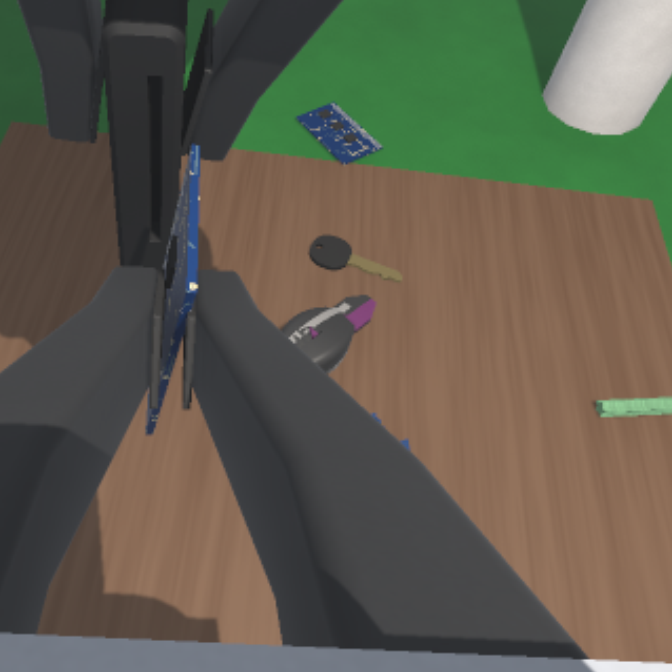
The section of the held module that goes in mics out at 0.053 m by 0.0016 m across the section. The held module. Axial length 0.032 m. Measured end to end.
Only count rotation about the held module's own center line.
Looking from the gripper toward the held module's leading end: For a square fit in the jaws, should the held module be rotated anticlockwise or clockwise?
Anticlockwise
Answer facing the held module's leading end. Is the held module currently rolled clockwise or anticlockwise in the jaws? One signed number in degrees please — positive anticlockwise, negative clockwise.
7.1
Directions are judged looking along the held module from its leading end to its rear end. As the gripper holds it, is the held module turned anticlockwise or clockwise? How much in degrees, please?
Anticlockwise, 7.1°
